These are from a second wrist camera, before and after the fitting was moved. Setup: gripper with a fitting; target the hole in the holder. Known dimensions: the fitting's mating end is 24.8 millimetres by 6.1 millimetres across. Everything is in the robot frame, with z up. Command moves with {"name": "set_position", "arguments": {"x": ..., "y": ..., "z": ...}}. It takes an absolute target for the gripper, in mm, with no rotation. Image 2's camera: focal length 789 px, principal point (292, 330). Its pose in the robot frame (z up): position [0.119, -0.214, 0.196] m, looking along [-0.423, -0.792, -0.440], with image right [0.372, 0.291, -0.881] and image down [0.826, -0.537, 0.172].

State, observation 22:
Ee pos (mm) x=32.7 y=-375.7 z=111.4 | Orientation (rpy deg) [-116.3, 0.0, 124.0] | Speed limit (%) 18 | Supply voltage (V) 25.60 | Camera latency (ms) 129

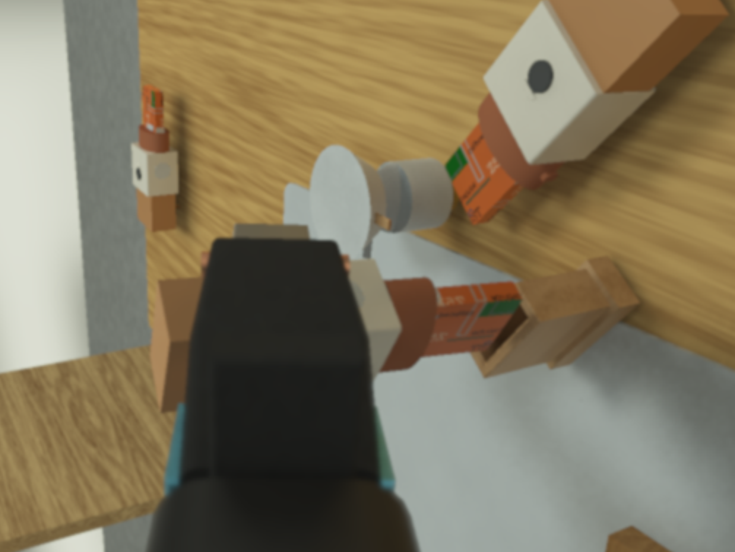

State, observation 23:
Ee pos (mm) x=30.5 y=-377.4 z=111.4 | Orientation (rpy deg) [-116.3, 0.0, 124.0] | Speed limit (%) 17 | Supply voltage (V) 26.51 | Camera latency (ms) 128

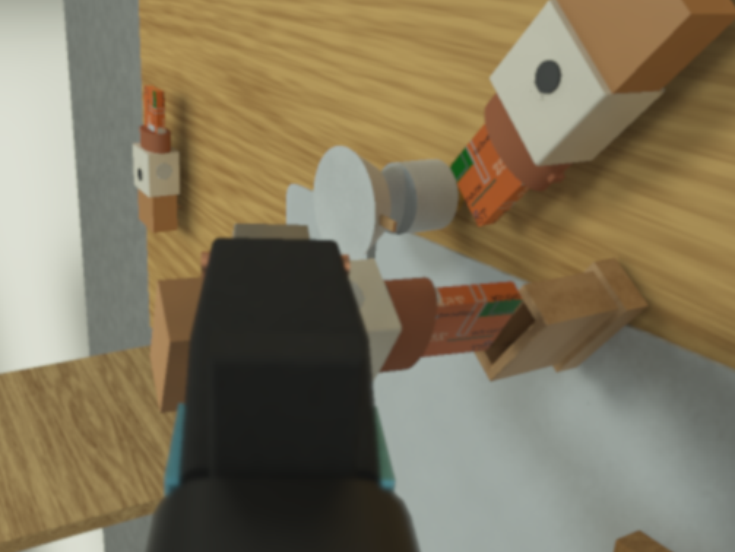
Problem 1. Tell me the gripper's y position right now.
-377.4 mm
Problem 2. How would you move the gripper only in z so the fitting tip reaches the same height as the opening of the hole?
{"name": "set_position", "arguments": {"x": 30.5, "y": -377.4, "z": 102.4}}
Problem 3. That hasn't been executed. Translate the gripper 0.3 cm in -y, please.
{"name": "set_position", "arguments": {"x": 30.5, "y": -380.4, "z": 111.4}}
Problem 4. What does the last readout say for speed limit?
17%
